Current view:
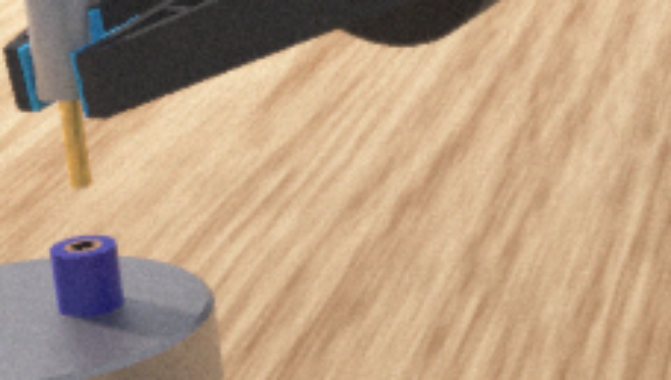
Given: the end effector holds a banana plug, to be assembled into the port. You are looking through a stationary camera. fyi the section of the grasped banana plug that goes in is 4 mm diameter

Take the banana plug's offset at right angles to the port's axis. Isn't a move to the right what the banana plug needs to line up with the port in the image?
No
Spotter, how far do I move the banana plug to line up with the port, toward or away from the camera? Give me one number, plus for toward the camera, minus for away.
+9.8 mm
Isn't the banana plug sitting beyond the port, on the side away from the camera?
Yes
